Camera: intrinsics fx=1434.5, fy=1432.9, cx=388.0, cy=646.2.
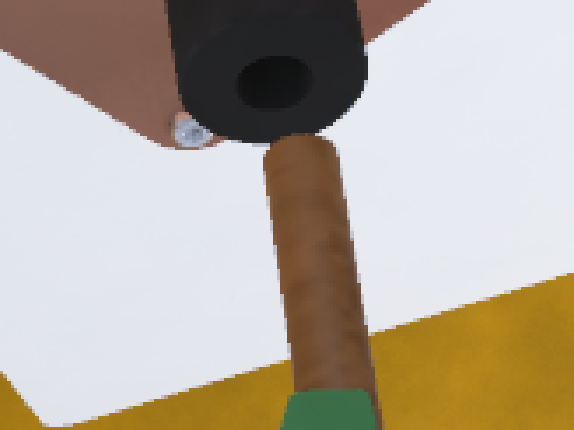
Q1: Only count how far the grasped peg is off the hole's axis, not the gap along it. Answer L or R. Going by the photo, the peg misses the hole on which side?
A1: R
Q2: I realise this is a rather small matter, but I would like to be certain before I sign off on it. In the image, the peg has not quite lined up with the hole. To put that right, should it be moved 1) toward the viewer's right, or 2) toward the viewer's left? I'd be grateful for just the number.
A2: 2
